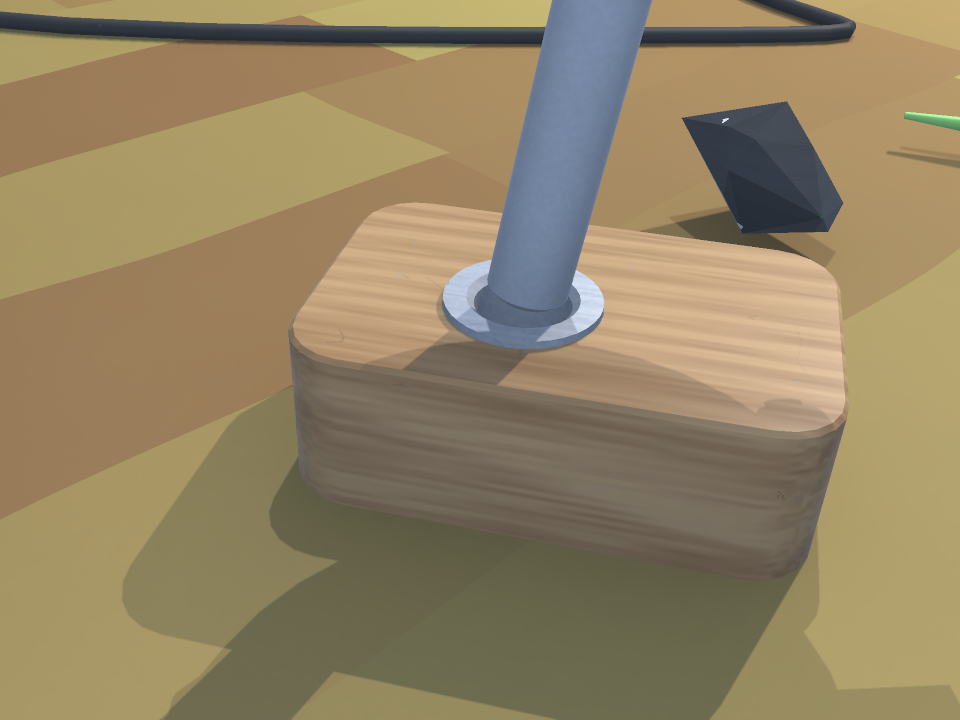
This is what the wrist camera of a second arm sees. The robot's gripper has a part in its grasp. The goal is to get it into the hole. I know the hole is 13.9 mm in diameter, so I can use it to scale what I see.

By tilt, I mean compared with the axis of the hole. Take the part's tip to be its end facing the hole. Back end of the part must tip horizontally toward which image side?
Left

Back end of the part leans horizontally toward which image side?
Right

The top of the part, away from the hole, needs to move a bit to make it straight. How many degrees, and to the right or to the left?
9° to the left

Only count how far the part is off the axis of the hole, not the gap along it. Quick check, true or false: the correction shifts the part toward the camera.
False

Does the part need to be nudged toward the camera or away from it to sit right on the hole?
Away from it

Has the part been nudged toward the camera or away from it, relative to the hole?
Toward it
